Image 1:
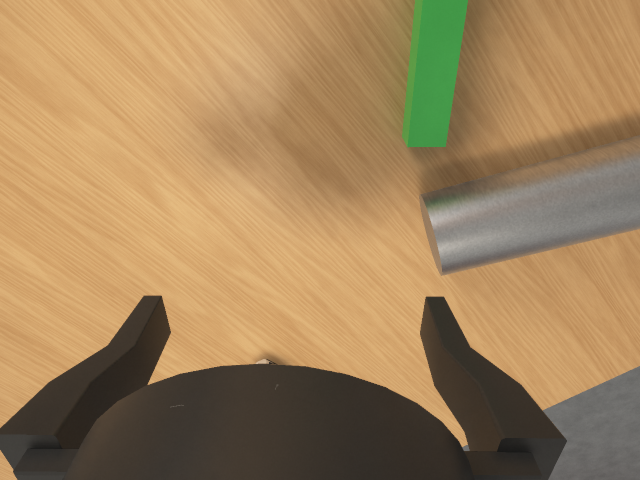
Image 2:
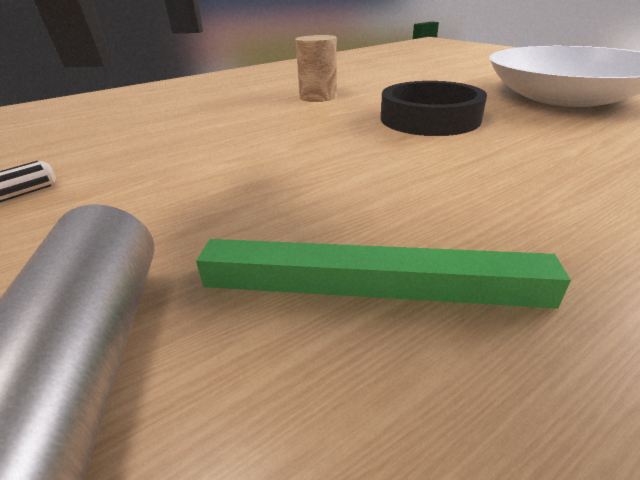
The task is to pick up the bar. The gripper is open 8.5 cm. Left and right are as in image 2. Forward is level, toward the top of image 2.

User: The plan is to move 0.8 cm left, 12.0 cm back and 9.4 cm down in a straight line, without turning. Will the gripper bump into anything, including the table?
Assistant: Yes
